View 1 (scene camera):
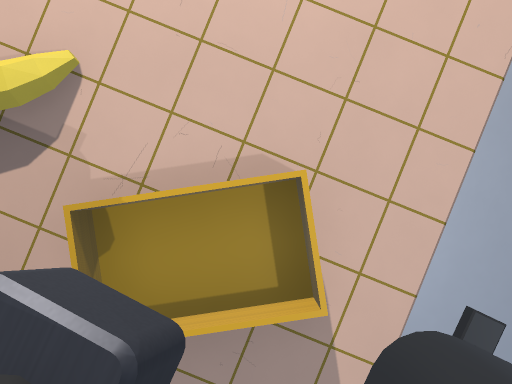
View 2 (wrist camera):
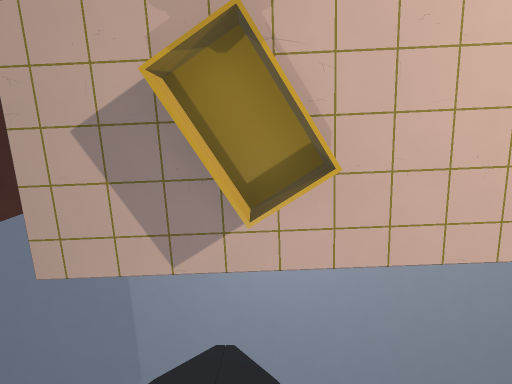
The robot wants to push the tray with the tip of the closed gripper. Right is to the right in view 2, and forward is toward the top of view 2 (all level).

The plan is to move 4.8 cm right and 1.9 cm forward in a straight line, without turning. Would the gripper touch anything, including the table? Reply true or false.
false
